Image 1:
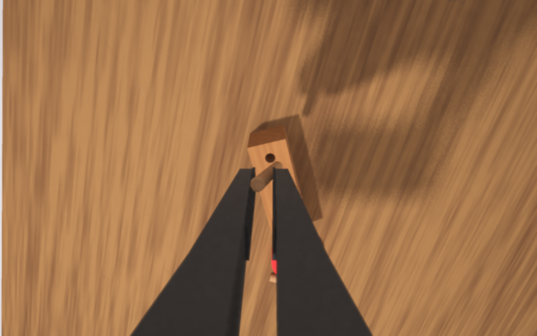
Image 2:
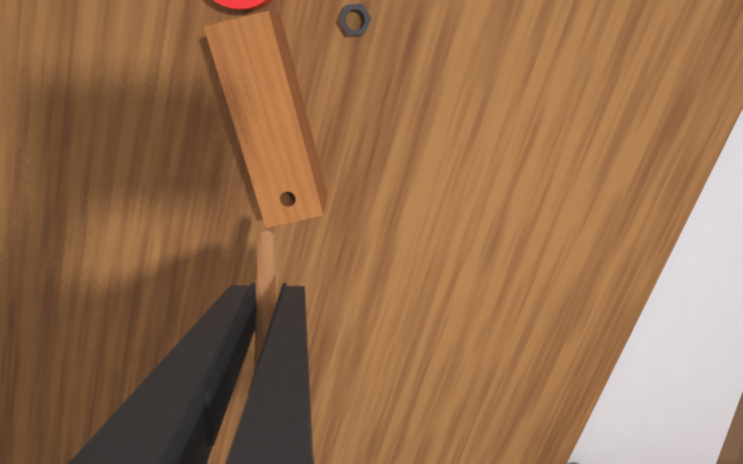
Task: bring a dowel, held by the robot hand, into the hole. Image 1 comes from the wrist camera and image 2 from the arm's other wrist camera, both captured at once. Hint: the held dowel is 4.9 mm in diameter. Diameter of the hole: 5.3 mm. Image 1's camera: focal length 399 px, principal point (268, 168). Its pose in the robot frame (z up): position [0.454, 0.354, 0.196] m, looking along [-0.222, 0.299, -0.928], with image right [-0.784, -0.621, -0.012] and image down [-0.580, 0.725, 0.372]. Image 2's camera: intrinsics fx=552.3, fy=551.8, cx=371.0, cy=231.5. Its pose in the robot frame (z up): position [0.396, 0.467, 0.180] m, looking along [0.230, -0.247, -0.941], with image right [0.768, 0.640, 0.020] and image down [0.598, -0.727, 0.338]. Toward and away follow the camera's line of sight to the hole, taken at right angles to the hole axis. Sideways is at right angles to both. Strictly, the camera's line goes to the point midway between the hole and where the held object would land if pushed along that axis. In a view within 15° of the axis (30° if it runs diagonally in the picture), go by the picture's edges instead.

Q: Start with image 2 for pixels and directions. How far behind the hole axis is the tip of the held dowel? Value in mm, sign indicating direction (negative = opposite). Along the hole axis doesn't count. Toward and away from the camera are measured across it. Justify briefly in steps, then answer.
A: Image 2: tip at (266, 237), hole at (287, 199)
Image 1: tip at (277, 166), hole at (270, 158)
Let g be the gap along the axis, d the offset away from image 2's camera, and s the offset to the right in image 2
s ≈ -1.2 mm
In image 2 it looks 12.8 mm out along the axis: 0.31 g + 0.95 d + 0.01 s = 12.8
In image 1 it looks 3.8 mm out along the axis: 0.35 g - 0.86 d - 0.37 s = 3.8
Solving: g = 23.7 mm, d = 5.7 mm
Final answer: 5.7

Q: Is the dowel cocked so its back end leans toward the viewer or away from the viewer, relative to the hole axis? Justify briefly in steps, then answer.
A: Tip at (266, 237)
30 mm back along its center line: (265, 305)
If it were straight, that would be at (246, 279)
The difference has a component of 19.2 px away from the viewer
At about 3.63 px/mm, that's 19.2 / 3.63 = 5.3 mm
Its back end leans asin(5.3 / 30) = 10° that way, so its tip points toward the viewer
Final answer: away

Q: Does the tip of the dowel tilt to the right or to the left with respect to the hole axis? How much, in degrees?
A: 13° left
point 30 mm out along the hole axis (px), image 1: (269, 181)
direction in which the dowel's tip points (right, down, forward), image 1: [0.15, -0.12, 0.98]
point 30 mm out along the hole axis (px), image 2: (274, 229)
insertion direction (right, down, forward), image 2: [-0.02, -0.34, 0.94]
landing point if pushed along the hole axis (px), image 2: (277, 212)
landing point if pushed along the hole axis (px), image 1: (277, 149)
